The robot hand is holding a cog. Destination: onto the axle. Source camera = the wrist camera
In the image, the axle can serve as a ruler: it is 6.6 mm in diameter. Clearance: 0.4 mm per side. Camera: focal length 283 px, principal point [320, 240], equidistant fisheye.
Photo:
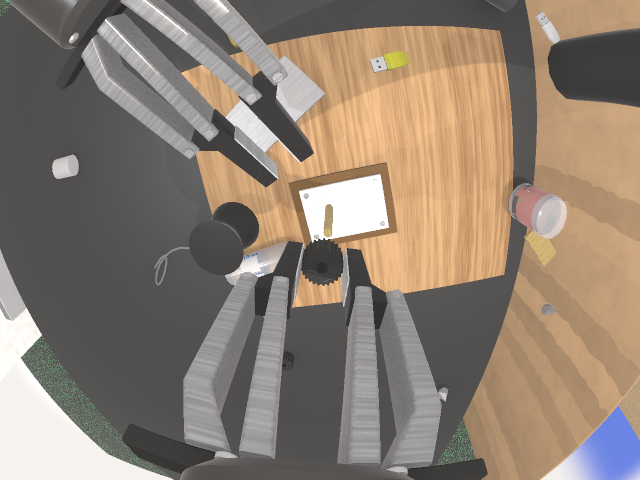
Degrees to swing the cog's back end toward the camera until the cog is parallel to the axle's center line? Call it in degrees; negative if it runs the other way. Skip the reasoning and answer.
0.1

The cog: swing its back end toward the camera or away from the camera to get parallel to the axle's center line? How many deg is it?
Toward, 0.1°

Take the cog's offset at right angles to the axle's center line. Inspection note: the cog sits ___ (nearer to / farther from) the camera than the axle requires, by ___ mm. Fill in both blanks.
Farther from, 2.7 mm

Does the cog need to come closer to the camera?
Yes.

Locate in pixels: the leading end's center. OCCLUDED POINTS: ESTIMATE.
[323, 256]

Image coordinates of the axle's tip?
[327, 233]

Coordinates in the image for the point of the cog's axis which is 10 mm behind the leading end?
[322, 264]

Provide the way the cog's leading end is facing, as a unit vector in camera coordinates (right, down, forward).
[0.05, -0.41, 0.91]

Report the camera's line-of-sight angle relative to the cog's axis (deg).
27.4°

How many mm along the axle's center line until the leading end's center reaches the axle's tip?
30.4 mm

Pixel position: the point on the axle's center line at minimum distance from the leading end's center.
[327, 252]

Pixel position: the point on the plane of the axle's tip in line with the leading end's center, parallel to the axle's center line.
[324, 236]
